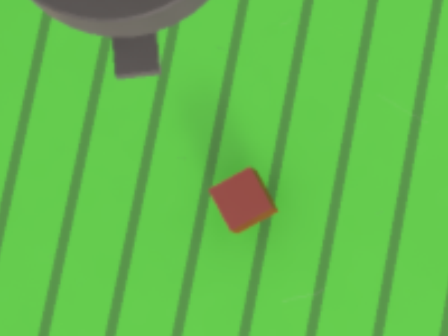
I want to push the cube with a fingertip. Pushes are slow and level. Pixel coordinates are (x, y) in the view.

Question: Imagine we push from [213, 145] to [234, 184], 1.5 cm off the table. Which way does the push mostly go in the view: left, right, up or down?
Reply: down

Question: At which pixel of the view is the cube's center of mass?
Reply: [243, 200]

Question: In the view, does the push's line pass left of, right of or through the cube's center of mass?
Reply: Through it

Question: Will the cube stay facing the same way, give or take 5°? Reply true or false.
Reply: true
